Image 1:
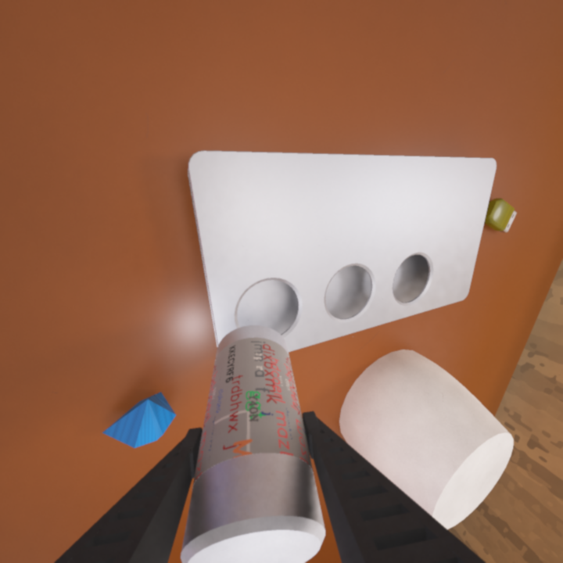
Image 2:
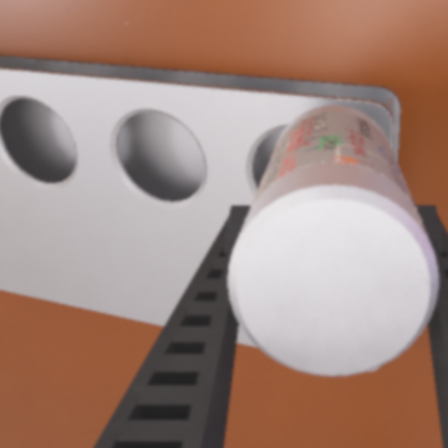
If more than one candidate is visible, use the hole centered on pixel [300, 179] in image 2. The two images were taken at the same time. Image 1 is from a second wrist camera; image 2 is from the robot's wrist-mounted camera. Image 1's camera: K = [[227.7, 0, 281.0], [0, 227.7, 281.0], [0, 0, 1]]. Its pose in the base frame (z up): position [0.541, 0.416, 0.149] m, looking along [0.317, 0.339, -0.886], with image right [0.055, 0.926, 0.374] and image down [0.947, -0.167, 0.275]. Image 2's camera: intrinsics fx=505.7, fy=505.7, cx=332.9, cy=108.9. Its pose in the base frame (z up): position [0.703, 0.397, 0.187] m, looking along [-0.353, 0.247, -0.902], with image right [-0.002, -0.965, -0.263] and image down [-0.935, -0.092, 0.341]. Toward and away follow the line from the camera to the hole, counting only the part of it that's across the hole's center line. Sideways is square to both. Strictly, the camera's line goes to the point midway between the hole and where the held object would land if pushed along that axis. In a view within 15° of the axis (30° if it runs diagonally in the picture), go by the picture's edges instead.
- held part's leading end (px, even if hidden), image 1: x=252, y=350
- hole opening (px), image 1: x=270, y=312
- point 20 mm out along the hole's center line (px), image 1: x=281, y=325
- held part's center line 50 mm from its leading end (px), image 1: x=254, y=440
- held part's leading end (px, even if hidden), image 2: x=333, y=161
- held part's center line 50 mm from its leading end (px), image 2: x=333, y=222
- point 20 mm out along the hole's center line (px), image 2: x=282, y=205
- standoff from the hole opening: 13.0 mm
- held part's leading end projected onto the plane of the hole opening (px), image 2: x=342, y=146
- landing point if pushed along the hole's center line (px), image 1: x=247, y=340

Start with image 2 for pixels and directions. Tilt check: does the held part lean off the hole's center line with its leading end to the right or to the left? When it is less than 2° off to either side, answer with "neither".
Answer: left

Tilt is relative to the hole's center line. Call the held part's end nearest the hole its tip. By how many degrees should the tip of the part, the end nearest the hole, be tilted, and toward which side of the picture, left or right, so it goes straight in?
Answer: 8.5° to the right

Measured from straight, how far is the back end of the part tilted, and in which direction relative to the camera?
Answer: 15.5°, toward the camera

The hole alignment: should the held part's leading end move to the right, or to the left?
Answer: left

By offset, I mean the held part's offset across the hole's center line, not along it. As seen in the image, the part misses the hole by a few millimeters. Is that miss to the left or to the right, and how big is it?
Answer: To the right, 6.7 mm

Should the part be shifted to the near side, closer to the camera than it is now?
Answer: No

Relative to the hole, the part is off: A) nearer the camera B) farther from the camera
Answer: A

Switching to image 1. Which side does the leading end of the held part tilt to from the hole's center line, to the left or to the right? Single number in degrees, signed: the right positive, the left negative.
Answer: +17.5

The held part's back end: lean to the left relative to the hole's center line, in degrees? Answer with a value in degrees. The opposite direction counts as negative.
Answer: +17.5
